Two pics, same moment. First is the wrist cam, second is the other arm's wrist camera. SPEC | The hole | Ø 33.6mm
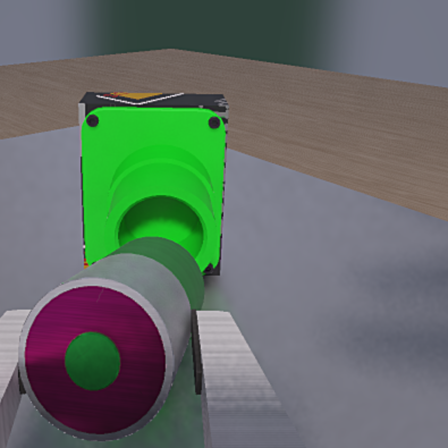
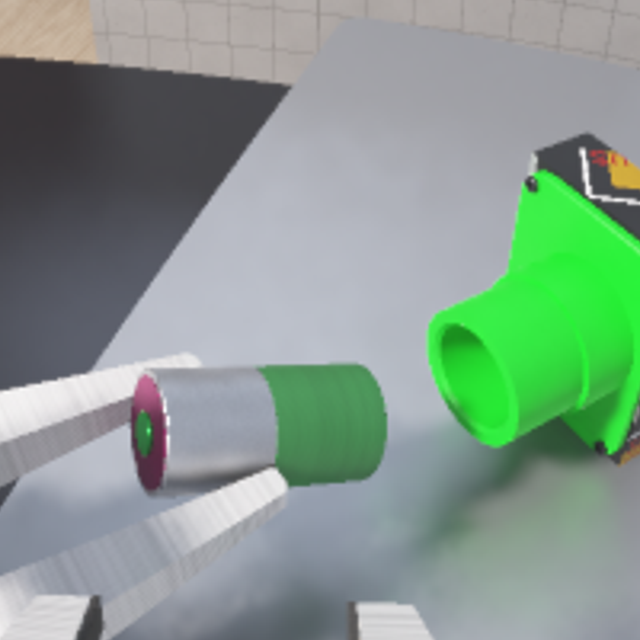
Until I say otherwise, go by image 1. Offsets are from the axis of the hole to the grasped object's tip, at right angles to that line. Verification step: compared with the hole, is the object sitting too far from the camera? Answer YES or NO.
NO

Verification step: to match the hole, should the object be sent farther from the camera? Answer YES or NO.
YES

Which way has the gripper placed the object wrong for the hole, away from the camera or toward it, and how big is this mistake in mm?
Toward the camera, 2.3 mm.

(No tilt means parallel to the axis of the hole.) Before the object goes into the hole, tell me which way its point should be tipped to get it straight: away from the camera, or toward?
Toward

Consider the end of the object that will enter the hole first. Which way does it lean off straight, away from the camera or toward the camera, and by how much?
Away from the camera, 19°

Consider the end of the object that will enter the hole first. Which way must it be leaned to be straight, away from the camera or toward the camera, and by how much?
Toward the camera, 19°

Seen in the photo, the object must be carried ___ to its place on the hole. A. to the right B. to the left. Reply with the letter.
A

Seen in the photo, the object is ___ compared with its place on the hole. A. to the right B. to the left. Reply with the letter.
B

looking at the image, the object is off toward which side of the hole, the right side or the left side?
the left side

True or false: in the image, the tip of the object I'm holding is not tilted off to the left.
True

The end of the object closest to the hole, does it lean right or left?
It leans right.
